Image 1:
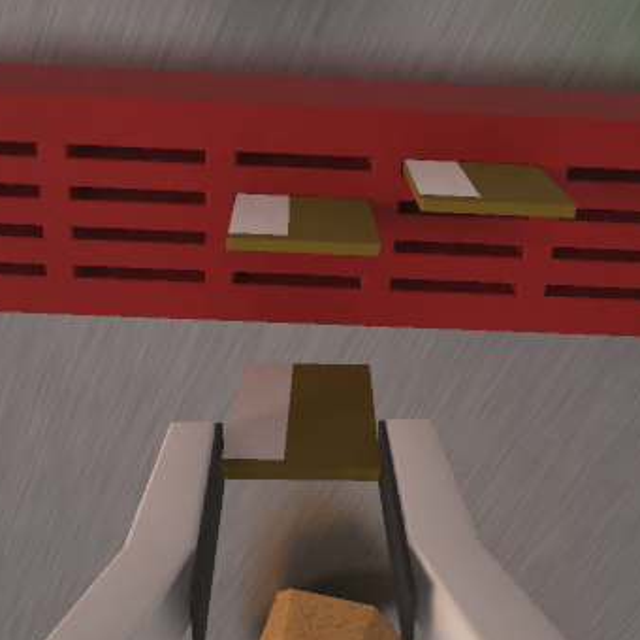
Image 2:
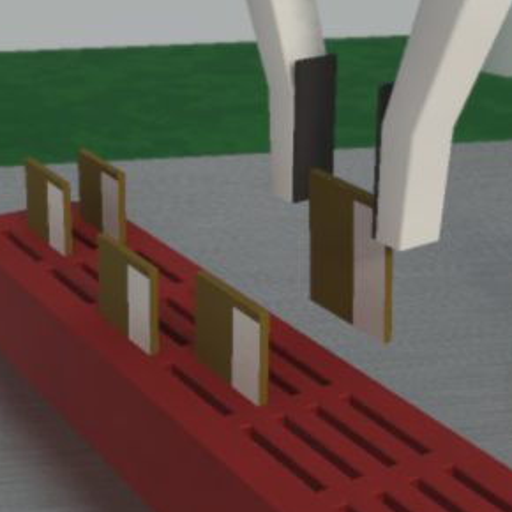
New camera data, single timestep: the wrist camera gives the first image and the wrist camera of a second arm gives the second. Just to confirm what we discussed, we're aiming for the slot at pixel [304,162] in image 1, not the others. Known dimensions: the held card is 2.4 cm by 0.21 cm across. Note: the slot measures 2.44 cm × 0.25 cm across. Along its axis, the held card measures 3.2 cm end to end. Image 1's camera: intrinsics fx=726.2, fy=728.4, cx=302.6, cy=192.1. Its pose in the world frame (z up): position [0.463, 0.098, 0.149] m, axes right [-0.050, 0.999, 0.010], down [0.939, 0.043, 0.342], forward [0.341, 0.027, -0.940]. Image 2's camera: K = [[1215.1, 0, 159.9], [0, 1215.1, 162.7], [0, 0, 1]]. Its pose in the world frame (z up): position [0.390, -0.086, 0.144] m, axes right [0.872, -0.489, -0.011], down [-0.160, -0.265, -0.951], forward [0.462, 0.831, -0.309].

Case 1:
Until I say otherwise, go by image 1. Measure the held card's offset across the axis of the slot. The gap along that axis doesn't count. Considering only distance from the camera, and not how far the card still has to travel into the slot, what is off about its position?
It is too far from the camera

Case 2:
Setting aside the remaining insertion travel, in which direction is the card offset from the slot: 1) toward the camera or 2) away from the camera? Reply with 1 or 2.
2

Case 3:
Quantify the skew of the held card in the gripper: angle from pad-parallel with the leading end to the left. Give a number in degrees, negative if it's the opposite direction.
-2

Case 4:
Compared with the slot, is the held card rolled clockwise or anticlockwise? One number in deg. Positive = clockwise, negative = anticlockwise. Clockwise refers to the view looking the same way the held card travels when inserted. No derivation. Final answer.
-3

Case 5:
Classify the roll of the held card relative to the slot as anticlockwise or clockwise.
anticlockwise

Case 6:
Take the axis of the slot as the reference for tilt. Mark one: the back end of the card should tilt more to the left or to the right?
right

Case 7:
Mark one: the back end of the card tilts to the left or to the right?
left

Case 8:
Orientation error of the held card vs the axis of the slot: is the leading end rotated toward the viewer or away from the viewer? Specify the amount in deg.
away, 5 degrees

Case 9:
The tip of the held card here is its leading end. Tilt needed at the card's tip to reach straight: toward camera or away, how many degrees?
Toward, 5°
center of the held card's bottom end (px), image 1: [306, 368]
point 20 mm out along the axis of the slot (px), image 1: [306, 202]
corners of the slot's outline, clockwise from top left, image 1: [236, 152], [373, 158], [372, 171], [236, 165]
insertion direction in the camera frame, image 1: [-0.01, -0.34, 0.94]
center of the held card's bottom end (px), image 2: [349, 320]
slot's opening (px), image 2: [197, 387]
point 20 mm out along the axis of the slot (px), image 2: [196, 295]
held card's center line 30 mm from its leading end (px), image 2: [349, 194]
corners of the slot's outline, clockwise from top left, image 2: [162, 364], [172, 361], [235, 412], [224, 415]
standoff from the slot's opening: 4.1 mm
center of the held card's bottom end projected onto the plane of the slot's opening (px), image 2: [348, 338]
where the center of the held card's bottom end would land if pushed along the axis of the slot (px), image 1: [306, 356]
